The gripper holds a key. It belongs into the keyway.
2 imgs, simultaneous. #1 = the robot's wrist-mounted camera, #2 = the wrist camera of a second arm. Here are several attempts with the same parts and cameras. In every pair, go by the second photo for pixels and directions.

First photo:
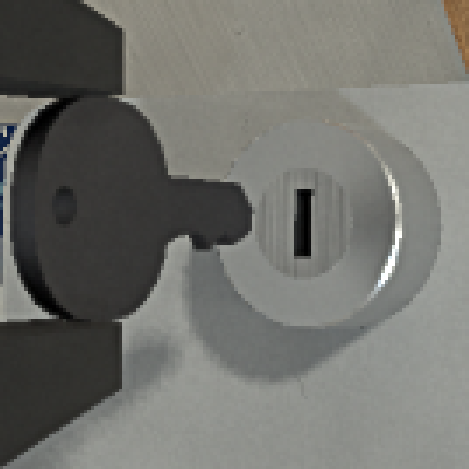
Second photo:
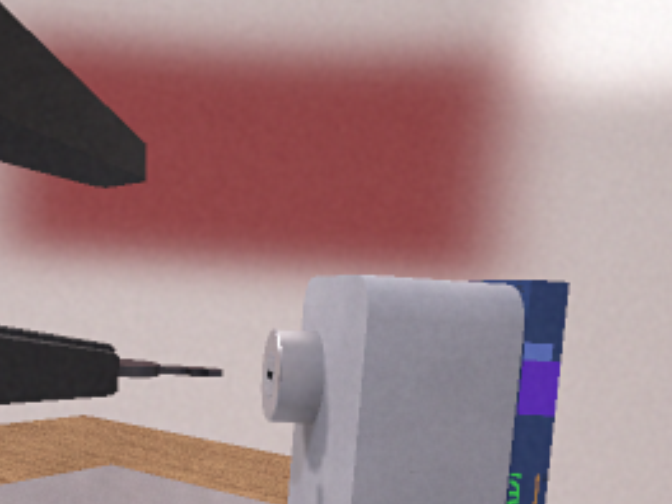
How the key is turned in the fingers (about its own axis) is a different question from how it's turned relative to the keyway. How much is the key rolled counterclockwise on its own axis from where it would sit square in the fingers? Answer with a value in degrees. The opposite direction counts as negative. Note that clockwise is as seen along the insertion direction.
0.0

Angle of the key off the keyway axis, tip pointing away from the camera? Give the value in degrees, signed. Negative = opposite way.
0.2

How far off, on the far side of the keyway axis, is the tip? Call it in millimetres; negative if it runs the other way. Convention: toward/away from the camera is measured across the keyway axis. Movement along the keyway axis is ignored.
-0.1

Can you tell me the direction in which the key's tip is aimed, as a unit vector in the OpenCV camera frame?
[0.99, 0.06, 0.09]

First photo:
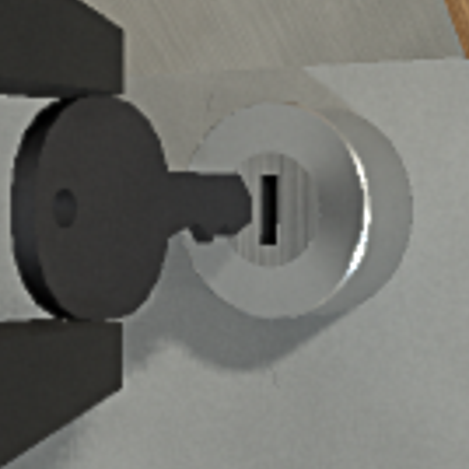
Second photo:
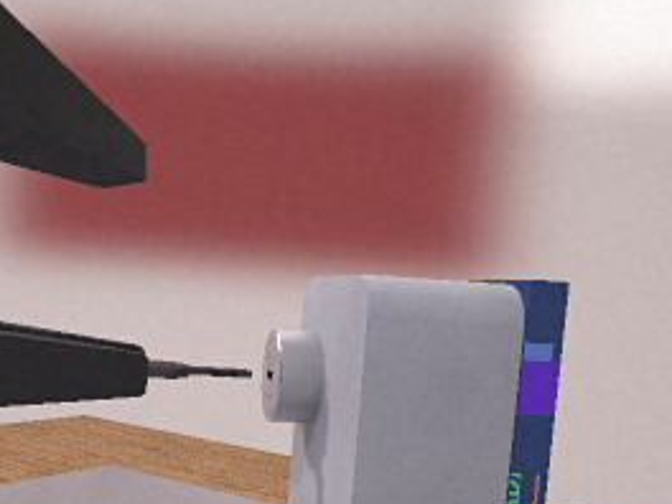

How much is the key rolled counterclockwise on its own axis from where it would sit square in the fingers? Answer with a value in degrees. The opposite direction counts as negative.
0.0

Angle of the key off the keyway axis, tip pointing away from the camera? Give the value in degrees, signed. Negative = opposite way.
0.0

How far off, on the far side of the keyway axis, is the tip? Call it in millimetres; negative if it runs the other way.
0.0

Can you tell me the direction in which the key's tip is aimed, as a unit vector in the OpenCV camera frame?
[0.99, 0.06, 0.09]

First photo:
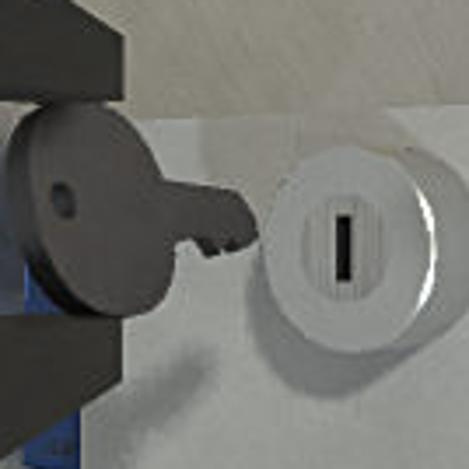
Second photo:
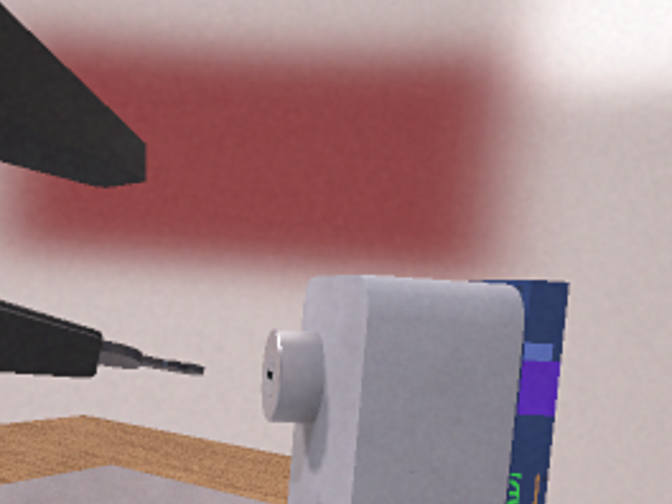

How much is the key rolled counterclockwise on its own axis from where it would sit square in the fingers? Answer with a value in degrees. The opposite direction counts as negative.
15.5

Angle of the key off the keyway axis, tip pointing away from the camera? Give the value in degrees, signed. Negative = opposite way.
-3.6

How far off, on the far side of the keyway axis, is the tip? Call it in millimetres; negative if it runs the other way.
2.7

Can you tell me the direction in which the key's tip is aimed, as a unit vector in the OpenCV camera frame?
[0.98, 0.17, 0.03]

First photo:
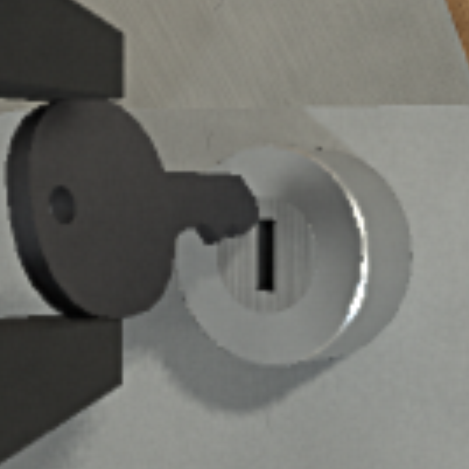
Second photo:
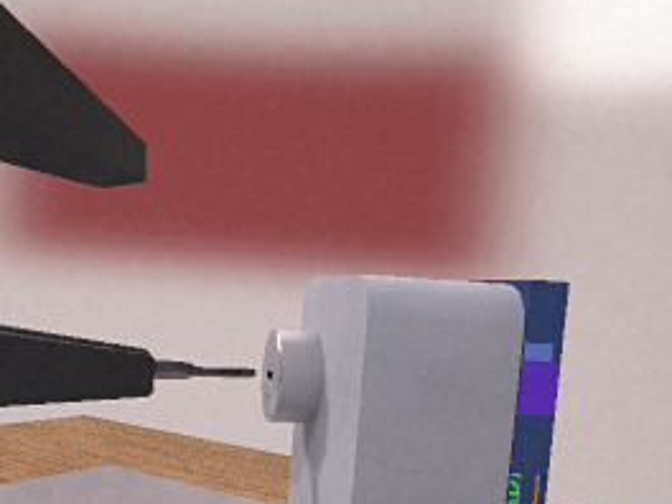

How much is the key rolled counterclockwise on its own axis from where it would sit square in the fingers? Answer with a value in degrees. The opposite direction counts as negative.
11.1

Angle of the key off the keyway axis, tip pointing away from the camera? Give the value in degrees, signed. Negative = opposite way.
-0.4

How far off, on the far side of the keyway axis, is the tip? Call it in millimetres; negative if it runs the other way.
5.5

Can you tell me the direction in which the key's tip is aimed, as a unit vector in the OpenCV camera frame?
[1.00, 0.03, 0.08]
